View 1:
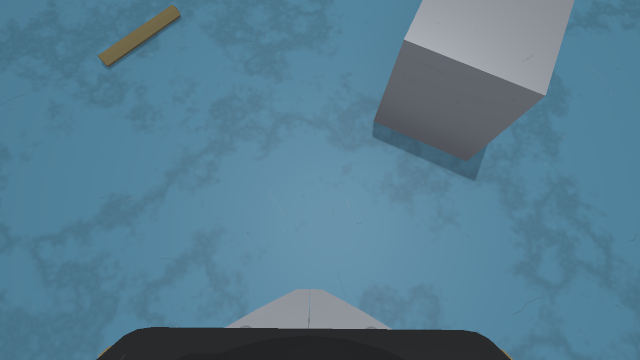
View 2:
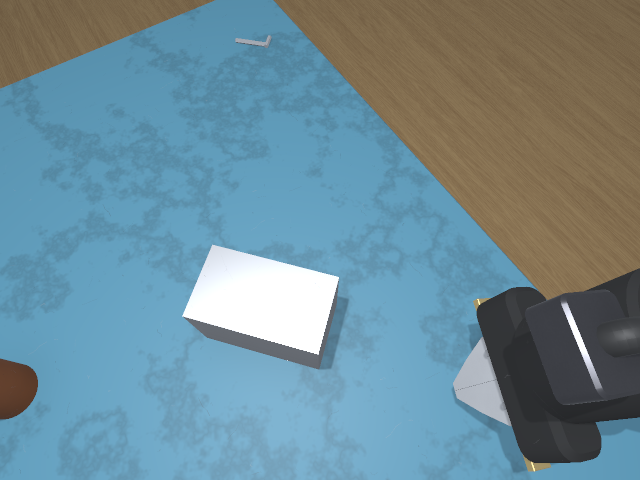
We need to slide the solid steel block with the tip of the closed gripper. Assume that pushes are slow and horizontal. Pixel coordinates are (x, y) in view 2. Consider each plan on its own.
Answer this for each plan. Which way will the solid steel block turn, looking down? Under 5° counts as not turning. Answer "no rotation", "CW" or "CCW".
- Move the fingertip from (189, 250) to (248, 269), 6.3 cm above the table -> CW
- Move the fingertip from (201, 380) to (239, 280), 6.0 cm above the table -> CW
